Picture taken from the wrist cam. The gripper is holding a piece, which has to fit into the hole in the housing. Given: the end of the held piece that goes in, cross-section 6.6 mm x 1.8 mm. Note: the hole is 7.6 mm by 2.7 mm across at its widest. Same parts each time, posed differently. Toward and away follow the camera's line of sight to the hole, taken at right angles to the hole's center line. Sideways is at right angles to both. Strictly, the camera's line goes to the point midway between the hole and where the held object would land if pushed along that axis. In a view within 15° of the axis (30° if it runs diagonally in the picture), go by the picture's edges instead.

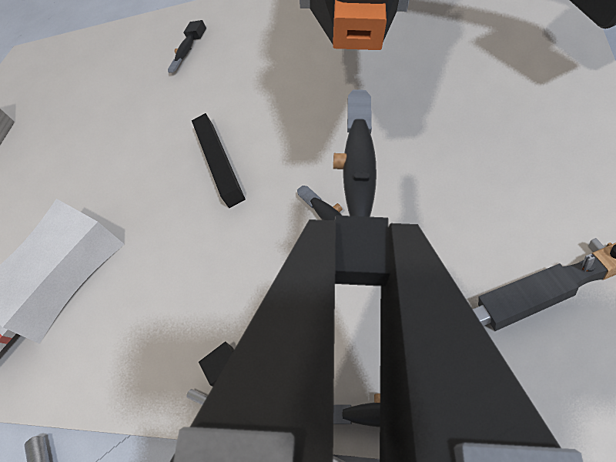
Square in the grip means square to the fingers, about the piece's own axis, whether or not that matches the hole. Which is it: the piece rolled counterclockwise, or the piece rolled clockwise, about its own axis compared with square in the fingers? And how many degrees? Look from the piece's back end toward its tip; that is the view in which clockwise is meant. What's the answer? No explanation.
0 degrees
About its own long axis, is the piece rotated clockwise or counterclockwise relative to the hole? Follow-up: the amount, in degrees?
0 degrees
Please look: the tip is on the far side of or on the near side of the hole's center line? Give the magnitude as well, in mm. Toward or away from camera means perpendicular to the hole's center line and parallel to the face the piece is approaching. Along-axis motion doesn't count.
0 mm
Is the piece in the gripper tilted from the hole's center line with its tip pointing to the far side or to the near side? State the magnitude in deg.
0 degrees
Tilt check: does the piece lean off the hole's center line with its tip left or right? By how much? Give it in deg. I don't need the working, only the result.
0 degrees
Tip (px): (359, 91)
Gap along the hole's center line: 26 mm

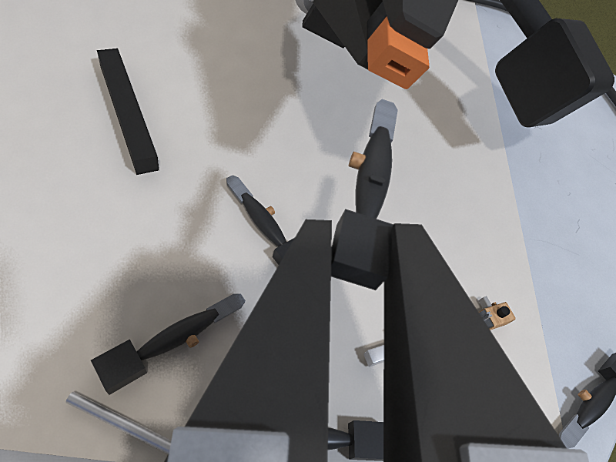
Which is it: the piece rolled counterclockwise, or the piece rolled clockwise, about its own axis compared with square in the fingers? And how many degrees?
Clockwise, 13 degrees
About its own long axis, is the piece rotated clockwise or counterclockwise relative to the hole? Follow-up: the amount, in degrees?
Counterclockwise, 16 degrees
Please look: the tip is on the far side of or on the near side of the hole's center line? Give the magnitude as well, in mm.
Near side, 2 mm
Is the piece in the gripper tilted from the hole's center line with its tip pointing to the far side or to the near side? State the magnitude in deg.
Far side, 7 degrees
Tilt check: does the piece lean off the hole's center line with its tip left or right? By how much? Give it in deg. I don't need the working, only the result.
Right, 8 degrees
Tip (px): (387, 102)
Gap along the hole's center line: 15 mm

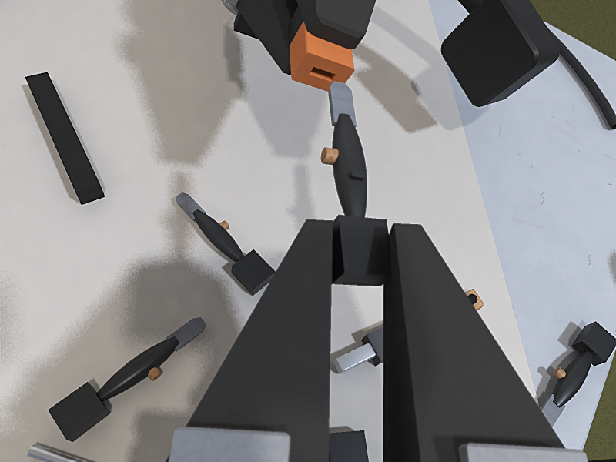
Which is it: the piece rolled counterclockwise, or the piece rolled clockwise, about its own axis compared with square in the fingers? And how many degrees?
Clockwise, 19 degrees
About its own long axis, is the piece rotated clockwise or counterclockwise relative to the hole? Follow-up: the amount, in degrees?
Counterclockwise, 8 degrees
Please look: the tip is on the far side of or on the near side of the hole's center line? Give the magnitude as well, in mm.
Near side, 3 mm
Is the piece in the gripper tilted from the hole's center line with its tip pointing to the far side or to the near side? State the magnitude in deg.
0 degrees
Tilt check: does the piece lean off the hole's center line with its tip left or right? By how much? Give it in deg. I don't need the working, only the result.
0 degrees
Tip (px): (339, 83)
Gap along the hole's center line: 7 mm

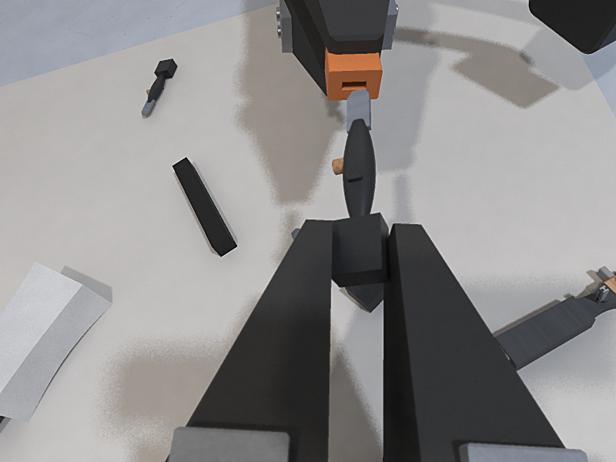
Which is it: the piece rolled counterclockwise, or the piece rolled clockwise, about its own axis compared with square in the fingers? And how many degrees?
Counterclockwise, 24 degrees
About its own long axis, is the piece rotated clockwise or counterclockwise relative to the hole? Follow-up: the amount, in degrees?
Counterclockwise, 24 degrees
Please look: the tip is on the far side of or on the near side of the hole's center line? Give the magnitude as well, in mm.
Near side, 4 mm
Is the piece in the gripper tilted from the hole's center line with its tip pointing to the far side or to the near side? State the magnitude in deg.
Near side, 1 degree
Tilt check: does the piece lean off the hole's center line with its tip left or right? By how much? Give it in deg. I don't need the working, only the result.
Right, 6 degrees
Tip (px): (358, 91)
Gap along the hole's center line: 7 mm

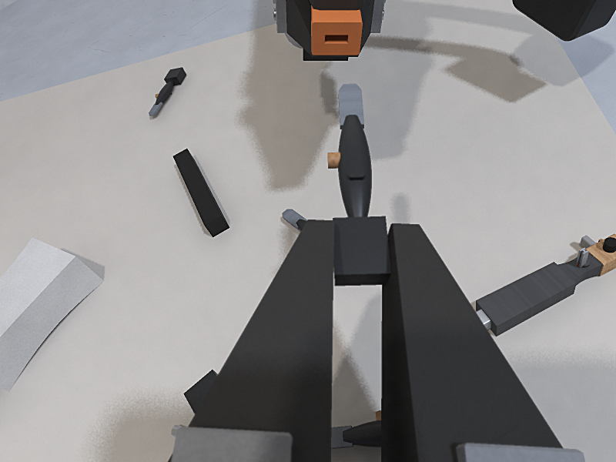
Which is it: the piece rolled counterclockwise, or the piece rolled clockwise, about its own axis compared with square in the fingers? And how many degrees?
Counterclockwise, 3 degrees
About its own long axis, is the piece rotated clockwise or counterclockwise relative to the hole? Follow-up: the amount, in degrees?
Counterclockwise, 4 degrees
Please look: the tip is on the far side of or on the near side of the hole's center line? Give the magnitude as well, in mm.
Near side, 1 mm
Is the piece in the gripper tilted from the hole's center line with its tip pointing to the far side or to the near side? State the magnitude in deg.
Near side, 10 degrees
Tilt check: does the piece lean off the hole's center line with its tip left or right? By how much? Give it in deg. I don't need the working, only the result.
Right, 2 degrees
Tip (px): (349, 84)
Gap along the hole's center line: 28 mm

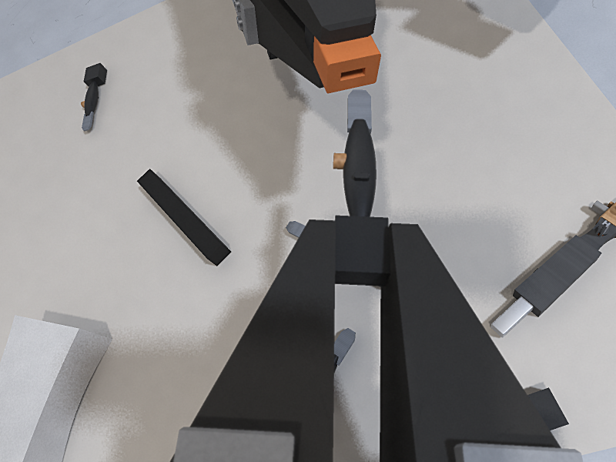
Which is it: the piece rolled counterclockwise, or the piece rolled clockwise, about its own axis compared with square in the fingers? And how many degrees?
0 degrees
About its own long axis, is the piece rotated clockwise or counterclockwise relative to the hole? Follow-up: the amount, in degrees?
0 degrees
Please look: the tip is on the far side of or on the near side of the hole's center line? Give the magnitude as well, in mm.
Far side, 1 mm
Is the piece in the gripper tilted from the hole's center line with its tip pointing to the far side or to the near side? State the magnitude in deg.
Far side, 10 degrees
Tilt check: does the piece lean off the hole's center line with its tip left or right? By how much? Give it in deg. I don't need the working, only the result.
Right, 17 degrees
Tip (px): (359, 91)
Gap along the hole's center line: 6 mm

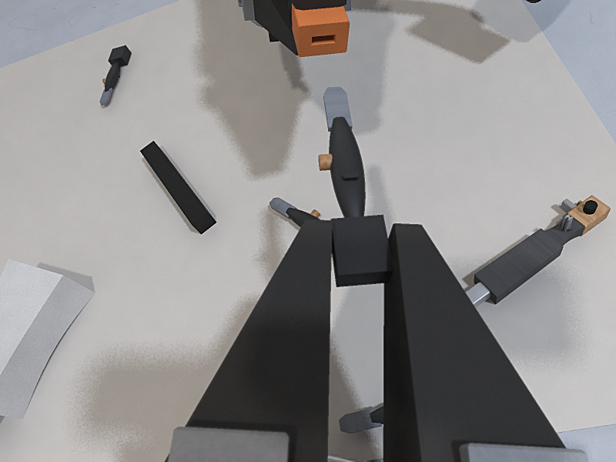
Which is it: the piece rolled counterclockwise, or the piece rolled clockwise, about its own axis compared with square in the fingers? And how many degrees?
0 degrees
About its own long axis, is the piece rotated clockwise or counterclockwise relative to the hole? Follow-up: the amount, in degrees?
Counterclockwise, 1 degree
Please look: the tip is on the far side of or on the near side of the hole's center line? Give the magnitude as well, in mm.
Near side, 2 mm
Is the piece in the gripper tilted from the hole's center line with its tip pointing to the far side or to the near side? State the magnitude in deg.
Near side, 1 degree
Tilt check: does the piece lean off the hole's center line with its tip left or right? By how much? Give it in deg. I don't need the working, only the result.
Right, 5 degrees
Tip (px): (333, 88)
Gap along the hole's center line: 23 mm

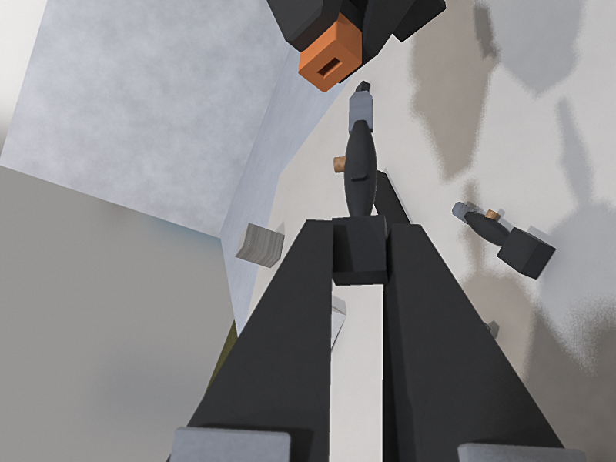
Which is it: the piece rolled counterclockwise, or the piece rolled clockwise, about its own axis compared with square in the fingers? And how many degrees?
Counterclockwise, 14 degrees
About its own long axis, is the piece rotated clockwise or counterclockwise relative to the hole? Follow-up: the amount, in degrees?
Clockwise, 34 degrees
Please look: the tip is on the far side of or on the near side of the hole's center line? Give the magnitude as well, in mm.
Far side, 4 mm
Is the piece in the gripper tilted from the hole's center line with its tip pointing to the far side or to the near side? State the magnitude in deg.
0 degrees
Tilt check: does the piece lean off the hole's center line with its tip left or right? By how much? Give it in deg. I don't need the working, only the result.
0 degrees
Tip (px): (361, 92)
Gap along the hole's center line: 6 mm
